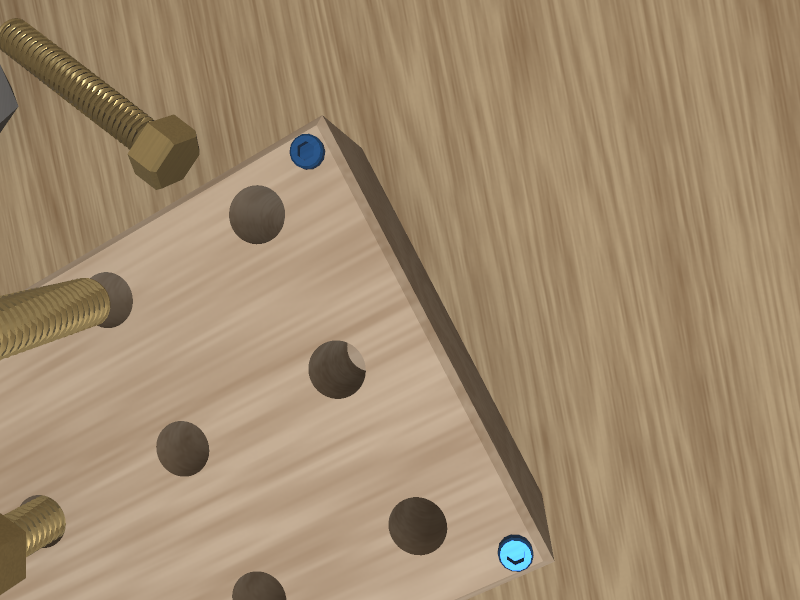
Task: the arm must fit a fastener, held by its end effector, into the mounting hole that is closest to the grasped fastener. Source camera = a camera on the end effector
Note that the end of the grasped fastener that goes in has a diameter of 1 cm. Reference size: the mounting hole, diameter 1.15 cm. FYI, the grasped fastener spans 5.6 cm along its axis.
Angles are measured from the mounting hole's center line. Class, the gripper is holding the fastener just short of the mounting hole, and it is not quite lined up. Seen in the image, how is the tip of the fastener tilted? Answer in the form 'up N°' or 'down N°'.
up 7°
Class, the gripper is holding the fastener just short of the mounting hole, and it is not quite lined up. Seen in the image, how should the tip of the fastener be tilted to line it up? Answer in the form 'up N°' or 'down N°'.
down 7°
